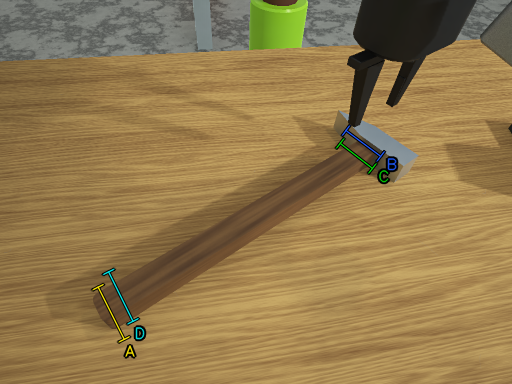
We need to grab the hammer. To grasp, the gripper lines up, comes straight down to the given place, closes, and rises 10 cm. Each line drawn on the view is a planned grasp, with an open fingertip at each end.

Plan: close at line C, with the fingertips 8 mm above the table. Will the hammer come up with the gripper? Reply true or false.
true
